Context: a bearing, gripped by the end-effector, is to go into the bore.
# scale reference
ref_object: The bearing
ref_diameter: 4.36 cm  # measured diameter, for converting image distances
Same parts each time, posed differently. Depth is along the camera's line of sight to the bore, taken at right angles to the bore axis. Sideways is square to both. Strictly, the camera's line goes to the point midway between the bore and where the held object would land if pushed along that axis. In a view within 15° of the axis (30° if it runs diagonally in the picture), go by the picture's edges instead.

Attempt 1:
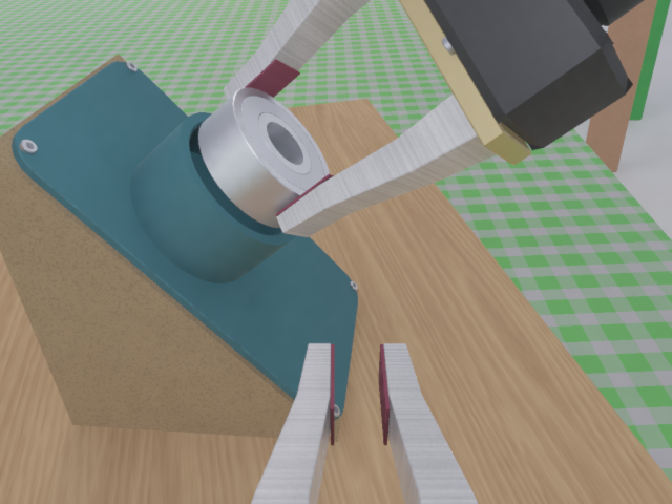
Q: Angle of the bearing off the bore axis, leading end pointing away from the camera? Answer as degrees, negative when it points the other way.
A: 0

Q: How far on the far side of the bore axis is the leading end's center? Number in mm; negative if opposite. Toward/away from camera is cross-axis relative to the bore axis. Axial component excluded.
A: 0.0

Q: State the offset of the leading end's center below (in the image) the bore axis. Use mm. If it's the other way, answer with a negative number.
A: 0.0

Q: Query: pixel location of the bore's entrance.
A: (244, 177)

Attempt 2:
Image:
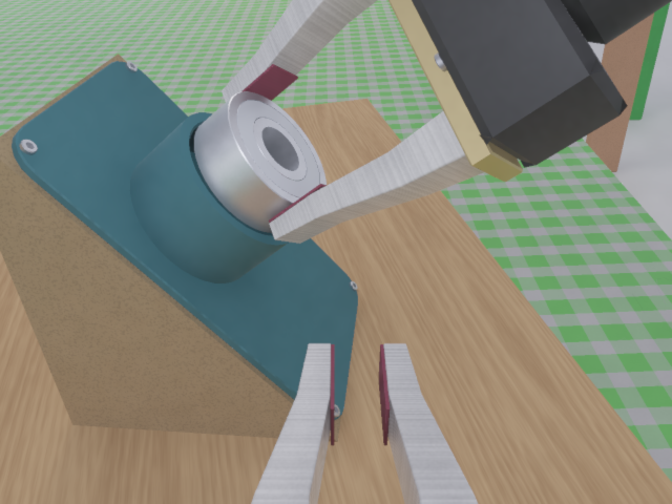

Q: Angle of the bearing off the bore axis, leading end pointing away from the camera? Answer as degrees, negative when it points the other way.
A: 3

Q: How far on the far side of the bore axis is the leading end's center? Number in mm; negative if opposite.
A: 0.0

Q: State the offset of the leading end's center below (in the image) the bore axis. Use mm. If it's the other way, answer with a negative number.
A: 0.0

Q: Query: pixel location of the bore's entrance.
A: (244, 177)

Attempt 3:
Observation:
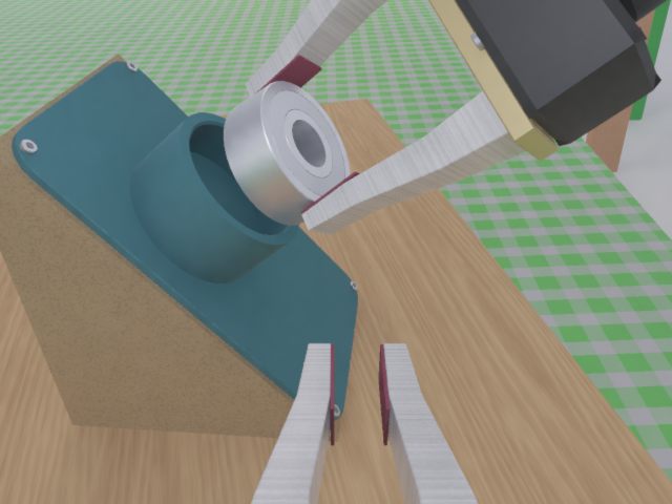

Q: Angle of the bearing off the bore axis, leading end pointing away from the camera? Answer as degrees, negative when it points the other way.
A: 8

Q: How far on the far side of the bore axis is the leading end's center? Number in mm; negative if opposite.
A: 4.0

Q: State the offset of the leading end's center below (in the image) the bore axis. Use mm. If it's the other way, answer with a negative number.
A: 2.5

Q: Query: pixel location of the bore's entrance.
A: (244, 177)

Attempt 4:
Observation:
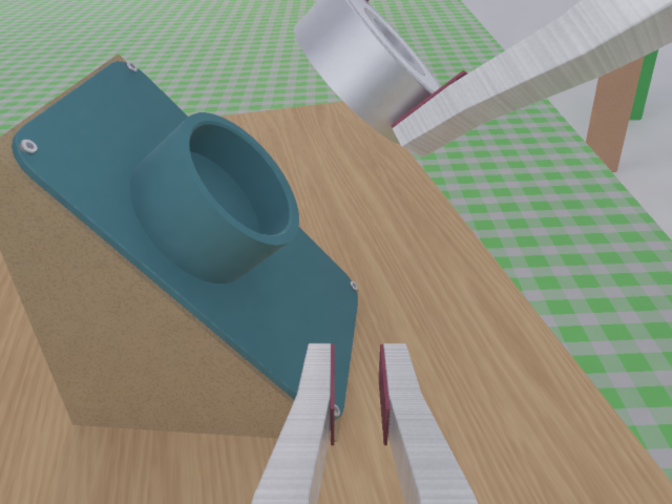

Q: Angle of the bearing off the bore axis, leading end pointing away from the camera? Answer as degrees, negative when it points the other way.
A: -4

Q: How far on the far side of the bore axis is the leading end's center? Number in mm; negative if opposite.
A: -12.2

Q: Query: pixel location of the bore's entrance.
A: (244, 177)

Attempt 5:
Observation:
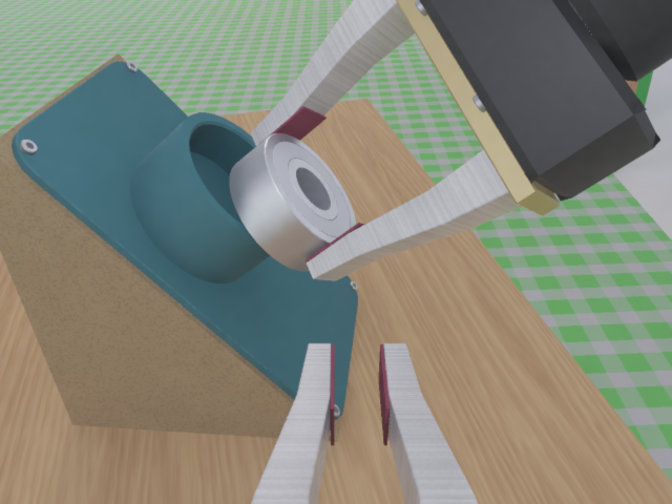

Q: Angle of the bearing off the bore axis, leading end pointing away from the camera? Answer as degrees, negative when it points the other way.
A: 0

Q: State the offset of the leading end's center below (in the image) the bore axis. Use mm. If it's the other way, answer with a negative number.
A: 16.7

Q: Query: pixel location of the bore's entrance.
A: (244, 177)

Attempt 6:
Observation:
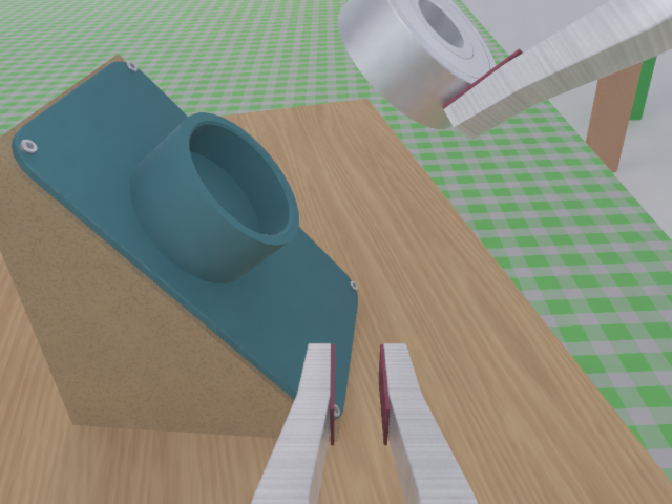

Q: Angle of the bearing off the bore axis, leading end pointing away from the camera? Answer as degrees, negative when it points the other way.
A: 10

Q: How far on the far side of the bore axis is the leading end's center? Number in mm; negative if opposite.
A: -7.5

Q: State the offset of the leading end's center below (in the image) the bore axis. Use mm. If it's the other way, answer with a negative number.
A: 3.7

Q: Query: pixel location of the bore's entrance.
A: (244, 177)

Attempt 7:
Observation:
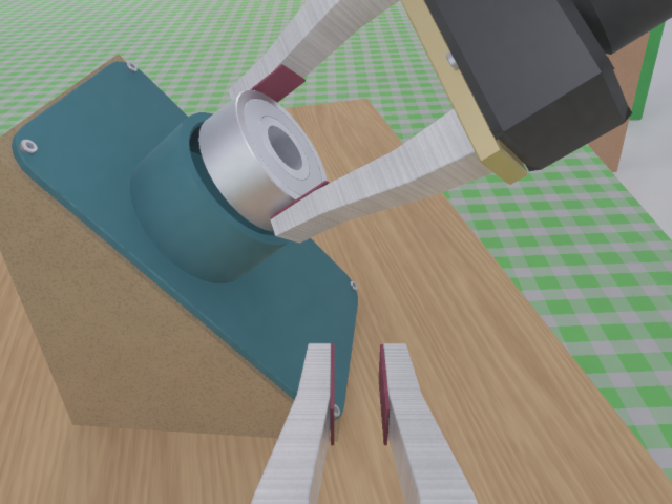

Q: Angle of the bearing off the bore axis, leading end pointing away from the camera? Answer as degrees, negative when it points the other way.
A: 0

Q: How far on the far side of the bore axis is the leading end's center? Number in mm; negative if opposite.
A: -0.1

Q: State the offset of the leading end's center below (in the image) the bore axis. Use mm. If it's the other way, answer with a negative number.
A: 0.1

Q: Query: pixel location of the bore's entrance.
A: (244, 177)

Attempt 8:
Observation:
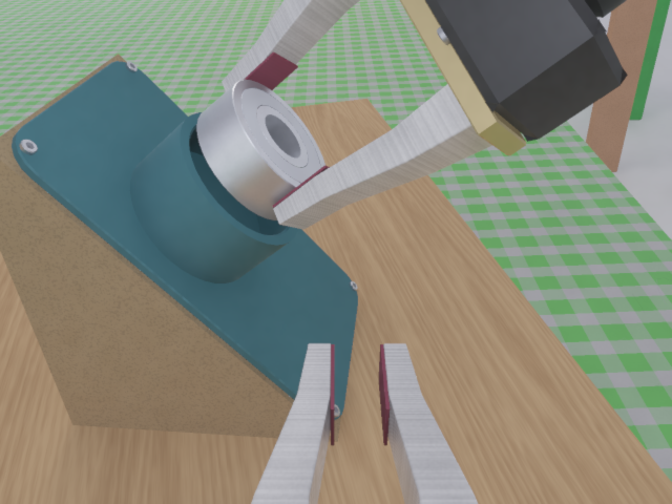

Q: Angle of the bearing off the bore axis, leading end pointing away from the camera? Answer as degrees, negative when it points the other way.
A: -1

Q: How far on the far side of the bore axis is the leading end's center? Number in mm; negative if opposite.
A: 1.7

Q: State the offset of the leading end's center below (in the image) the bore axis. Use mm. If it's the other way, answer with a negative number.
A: -2.6

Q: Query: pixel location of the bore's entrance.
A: (244, 177)
